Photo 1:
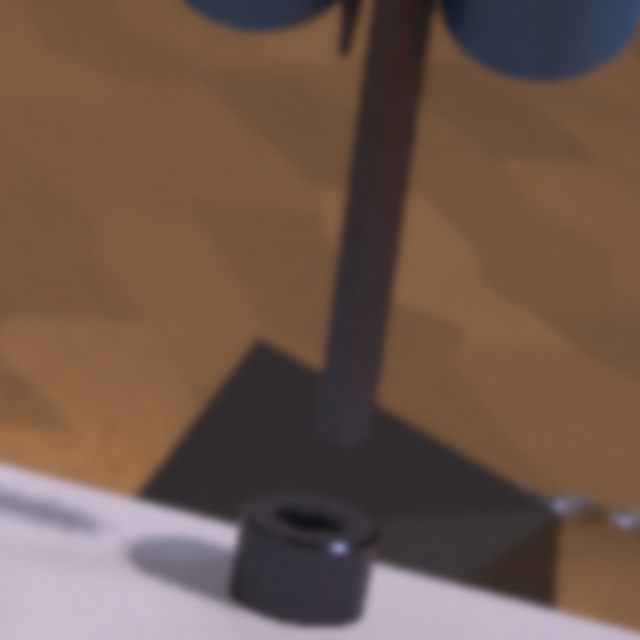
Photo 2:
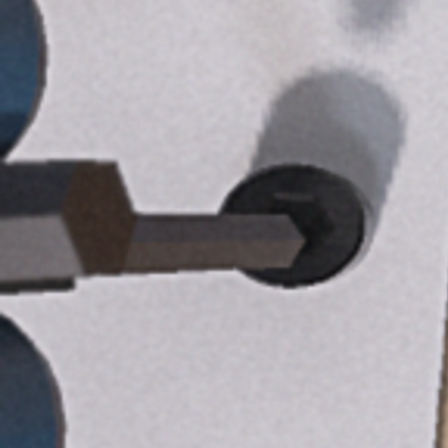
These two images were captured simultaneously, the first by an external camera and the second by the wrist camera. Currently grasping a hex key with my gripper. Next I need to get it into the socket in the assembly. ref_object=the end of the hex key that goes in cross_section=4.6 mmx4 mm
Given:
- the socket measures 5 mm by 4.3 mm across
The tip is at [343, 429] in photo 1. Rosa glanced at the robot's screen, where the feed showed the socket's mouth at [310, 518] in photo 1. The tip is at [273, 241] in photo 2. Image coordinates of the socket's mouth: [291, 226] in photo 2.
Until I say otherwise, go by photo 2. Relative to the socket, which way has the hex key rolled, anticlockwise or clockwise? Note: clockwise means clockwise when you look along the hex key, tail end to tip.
anticlockwise
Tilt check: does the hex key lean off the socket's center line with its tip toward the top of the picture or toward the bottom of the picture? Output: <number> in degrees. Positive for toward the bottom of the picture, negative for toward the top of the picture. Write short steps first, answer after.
Tip at [273, 241]
30 mm back along its center line: [26, 246]
If it were straight, that would be at [178, 242]
The difference has a component of 4.0 px toward the bottom of the picture
At about 17.03 px/mm, that's 4.0 / 17.03 = 0.2 mm
Its tail end leans asin(0.2 / 30) = 0° that way
Answer: 0
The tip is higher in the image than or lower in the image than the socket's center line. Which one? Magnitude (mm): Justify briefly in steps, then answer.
Tip at [273, 241], socket at [291, 226]
Gap along the axis ≈ 7.4 mm
Pushed straight in, it lands at [289, 241]
Its miss has a component of 15.7 px toward the bottom of the picture
Scale that way ≈ 12.22 px/mm
Offset = 15.7 / 12.22 = 1.3 mm
Answer: lower, 1.3 mm
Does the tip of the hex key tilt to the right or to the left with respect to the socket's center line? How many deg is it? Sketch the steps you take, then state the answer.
Tip at [273, 241]
30 mm back along its center line: [26, 246]
If it were straight, that would be at [178, 242]
The difference has a component of 157.0 px to the left
At about 21.29 px/mm, that's 157.0 / 21.29 = 7.4 mm
Its tail end leans asin(7.4 / 30) = 14° that way, so its tip points to the right
Answer: right, 14°
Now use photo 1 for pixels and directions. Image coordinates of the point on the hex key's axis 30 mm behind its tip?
[394, 67]
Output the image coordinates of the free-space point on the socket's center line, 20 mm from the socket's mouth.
[355, 262]
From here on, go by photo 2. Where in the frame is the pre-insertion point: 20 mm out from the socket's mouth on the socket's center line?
[241, 223]
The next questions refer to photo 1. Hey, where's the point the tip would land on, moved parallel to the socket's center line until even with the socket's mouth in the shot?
[327, 522]
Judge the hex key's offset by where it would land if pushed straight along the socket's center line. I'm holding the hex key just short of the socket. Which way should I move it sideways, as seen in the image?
Left.
